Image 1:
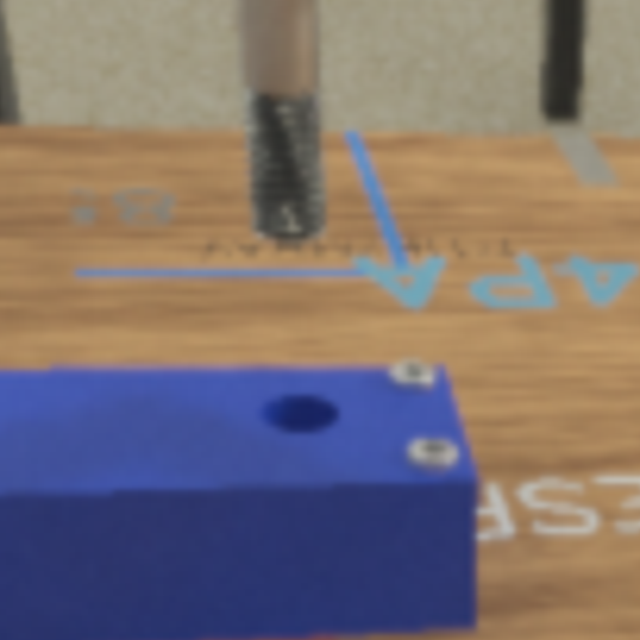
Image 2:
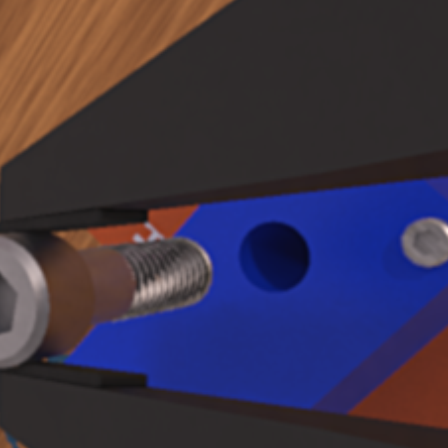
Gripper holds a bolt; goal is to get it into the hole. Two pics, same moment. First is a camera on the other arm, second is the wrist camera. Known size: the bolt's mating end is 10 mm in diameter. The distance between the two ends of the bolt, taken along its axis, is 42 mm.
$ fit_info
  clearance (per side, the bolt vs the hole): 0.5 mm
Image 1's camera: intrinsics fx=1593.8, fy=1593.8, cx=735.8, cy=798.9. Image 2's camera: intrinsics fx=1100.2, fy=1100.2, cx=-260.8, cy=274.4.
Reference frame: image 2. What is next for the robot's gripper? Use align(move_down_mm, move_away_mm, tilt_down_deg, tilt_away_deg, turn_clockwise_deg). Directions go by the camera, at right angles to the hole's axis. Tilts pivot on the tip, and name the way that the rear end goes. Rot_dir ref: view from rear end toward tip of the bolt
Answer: align(0.0, 0.0, 0, 0, 0)
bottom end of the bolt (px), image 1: (289, 230)
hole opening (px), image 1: (300, 413)
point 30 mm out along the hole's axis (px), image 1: (288, 204)
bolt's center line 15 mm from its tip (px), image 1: (282, 113)
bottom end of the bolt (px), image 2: (180, 272)
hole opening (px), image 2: (273, 257)
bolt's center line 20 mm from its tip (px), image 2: (96, 285)
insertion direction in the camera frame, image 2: [0.79, -0.09, 0.61]
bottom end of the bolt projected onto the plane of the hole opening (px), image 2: (273, 257)
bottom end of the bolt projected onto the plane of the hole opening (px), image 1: (299, 413)
